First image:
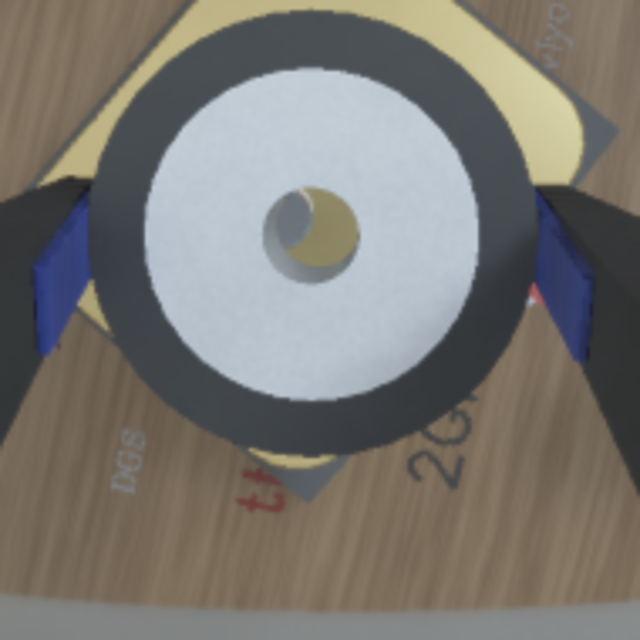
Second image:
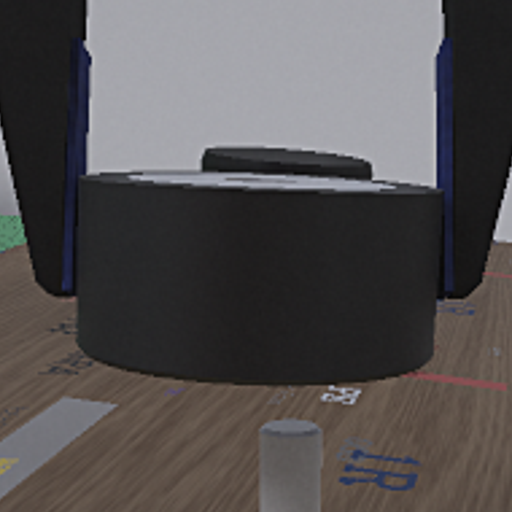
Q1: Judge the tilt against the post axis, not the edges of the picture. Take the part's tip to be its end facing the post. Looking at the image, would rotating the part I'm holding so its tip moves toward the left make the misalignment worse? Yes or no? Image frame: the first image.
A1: No
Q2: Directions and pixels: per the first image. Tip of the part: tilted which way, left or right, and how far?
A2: 2° to the right
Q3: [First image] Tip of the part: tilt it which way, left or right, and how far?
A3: 2° to the left
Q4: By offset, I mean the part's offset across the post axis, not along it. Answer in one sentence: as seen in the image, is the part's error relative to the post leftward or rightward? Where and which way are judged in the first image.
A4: Its error is rightward.
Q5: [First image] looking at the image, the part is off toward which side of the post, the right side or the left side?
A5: the right side
